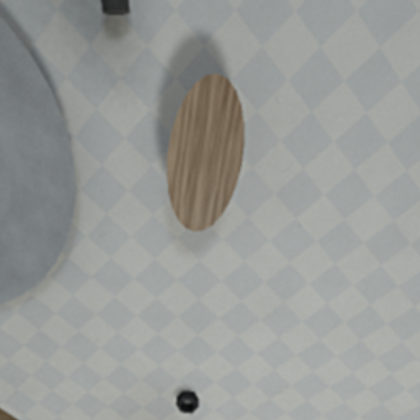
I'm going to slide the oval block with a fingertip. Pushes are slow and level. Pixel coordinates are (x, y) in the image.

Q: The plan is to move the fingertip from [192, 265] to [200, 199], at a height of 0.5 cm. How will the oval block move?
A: It slides along with almost no turn.
